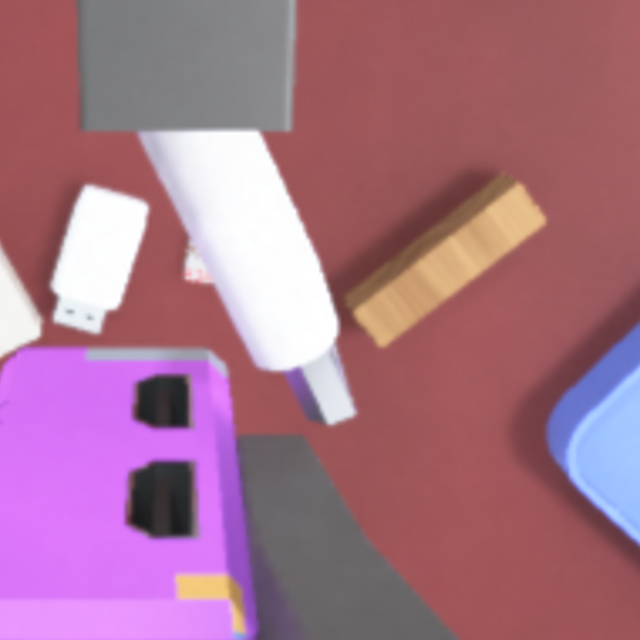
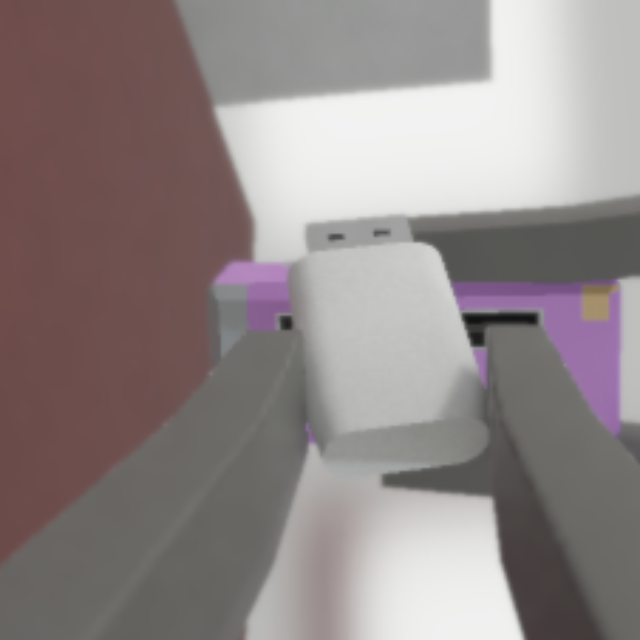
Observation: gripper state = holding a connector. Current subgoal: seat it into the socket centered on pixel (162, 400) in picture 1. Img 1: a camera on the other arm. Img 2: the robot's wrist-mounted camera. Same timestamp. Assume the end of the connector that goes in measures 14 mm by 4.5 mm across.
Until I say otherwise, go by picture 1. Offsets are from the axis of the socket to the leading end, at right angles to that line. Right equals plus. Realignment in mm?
-15.8 mm
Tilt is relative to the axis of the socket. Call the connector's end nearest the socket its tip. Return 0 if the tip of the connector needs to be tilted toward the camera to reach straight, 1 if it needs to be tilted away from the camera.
0
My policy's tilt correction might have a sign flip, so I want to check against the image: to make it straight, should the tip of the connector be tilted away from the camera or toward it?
The tip should be tilted toward the camera.
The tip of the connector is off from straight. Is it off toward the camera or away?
away
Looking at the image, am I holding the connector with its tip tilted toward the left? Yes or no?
No
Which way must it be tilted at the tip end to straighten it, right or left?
left
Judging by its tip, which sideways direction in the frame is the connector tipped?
Right
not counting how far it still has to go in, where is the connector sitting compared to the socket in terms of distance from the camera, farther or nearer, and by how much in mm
nearer, 3.3 mm
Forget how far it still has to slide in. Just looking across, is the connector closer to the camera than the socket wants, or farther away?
closer
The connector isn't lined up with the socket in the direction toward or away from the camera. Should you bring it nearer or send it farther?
Farther
